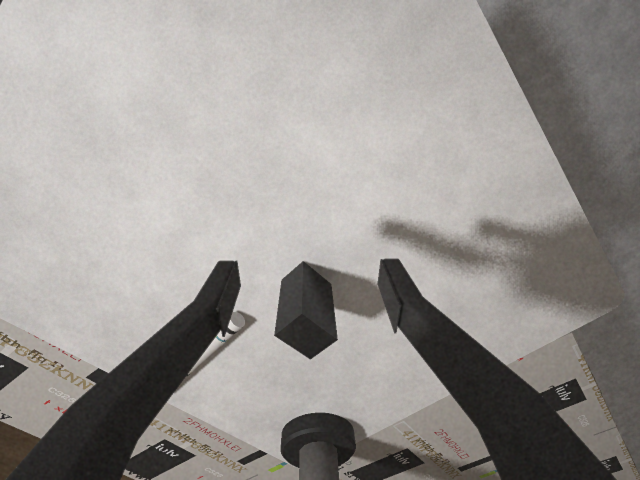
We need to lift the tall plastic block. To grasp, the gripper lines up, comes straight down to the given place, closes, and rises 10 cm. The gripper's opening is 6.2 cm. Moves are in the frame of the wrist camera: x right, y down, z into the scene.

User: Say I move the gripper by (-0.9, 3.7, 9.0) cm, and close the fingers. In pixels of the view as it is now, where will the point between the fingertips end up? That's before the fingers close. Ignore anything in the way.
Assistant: (302, 308)

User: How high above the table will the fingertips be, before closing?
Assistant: 3.9 cm

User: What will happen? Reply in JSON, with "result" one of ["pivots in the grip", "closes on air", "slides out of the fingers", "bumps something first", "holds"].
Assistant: {"result": "holds"}

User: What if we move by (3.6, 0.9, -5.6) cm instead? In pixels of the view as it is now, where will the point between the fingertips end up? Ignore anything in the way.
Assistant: (440, 330)

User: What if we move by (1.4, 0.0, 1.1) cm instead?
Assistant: (339, 270)

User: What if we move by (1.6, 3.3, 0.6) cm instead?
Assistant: (344, 341)

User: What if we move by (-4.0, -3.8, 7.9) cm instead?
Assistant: (257, 207)
